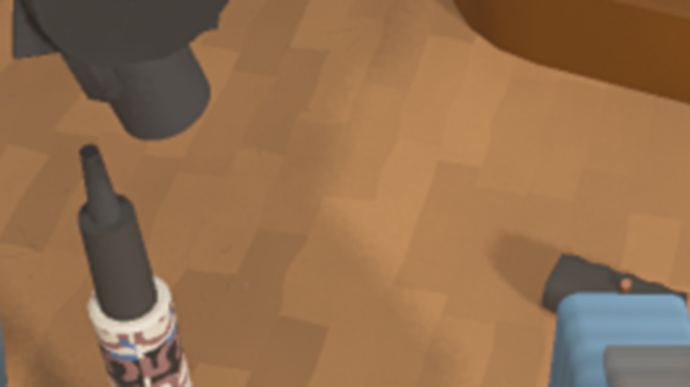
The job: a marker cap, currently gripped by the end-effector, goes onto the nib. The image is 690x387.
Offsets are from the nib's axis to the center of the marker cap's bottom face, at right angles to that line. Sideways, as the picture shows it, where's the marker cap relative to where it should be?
Too far right

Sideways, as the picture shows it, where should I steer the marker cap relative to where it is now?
Further left

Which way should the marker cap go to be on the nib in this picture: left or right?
left

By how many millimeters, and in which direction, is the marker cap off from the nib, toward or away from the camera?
3 mm away from the camera

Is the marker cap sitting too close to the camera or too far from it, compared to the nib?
Too far

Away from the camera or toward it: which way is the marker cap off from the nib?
away

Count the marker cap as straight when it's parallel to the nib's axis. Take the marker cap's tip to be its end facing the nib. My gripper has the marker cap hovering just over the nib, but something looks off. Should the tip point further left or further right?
Further left.

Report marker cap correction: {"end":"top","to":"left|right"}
{"end":"top","to":"right"}

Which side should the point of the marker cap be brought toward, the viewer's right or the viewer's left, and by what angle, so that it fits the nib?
The viewer's left, 13.1°
